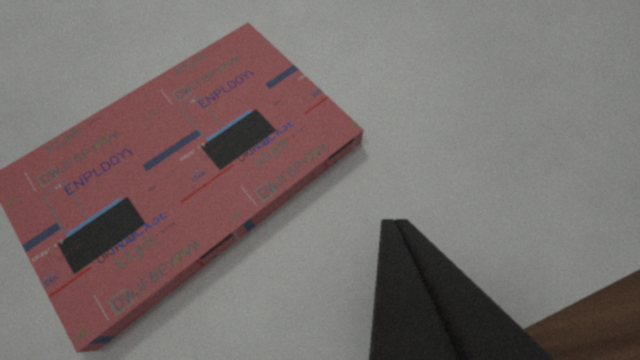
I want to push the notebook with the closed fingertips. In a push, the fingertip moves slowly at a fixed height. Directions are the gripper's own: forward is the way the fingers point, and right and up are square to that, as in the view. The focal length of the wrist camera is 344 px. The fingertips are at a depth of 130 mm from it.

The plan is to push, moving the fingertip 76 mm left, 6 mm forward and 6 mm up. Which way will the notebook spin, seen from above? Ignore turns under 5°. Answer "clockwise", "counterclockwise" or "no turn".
clockwise

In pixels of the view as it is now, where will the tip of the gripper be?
[196, 203]

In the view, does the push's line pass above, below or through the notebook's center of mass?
Below it
